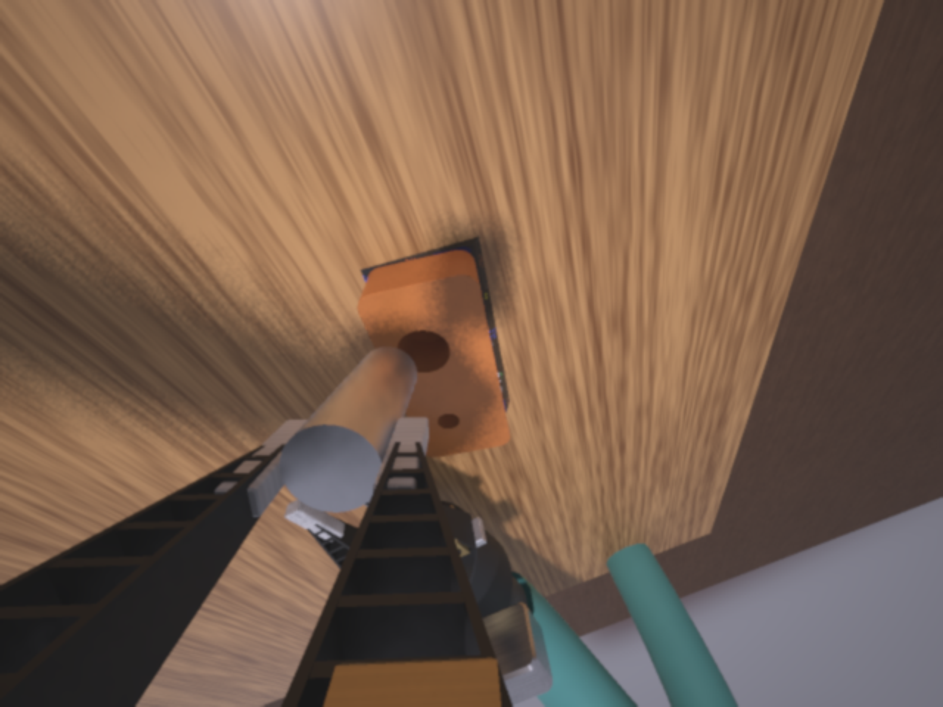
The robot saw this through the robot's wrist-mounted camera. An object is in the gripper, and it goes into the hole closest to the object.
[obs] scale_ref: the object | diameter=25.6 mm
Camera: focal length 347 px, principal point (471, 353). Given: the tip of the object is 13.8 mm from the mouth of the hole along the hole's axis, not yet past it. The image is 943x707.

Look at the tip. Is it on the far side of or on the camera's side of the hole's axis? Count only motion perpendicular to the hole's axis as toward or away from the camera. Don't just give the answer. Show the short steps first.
Tip at (388, 373), hole at (423, 352)
Gap along the axis ≈ 13.8 mm
Pushed straight in, it lands at (392, 355)
Its miss has a component of 6.3 px away from the camera
Scale that way ≈ 1.63 px/mm
Offset = 6.3 / 1.63 = 3.9 mm
Answer: Far side

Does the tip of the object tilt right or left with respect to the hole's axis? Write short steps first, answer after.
Tip at (388, 373)
50 mm back along its center line: (357, 426)
If it were straight, that would be at (371, 469)
The difference has a component of 17.4 px left
At about 3.16 px/mm, that's 17.4 / 3.16 = 5.5 mm
Its back end leans asin(5.5 / 50) = 6° that way, so its tip points right
Answer: Right

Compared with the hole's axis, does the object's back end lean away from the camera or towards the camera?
Towards
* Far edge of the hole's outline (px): (420, 372)
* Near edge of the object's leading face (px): (392, 347)
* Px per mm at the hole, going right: 2.1
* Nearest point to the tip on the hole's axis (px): (422, 370)
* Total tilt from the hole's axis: 21°
